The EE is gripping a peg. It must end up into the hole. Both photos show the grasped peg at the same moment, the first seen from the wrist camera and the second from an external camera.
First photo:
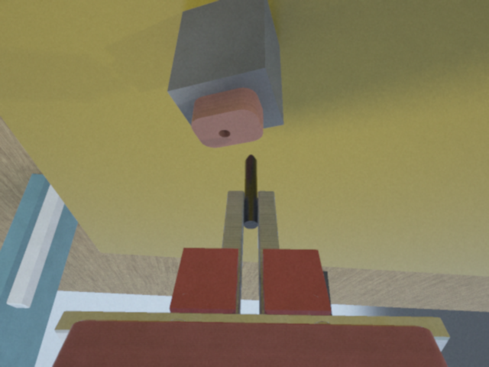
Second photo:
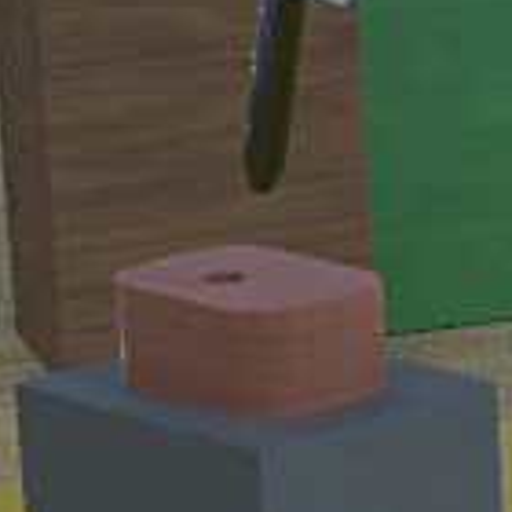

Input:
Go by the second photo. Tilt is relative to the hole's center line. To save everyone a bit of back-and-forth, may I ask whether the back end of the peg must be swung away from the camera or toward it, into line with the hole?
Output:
Toward

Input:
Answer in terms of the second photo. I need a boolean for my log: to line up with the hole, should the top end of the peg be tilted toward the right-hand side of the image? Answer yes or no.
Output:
no

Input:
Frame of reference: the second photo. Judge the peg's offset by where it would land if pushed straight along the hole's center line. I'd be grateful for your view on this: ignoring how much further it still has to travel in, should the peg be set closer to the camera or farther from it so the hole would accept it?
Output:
farther

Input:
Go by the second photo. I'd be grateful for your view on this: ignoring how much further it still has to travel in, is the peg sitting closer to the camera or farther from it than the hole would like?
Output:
closer

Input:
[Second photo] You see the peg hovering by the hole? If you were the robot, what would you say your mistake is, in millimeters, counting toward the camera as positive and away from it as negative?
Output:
+12.2 mm

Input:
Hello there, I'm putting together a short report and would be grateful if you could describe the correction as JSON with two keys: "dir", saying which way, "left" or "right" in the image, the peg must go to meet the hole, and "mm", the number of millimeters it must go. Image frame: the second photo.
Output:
{"dir": "left", "mm": 5.2}
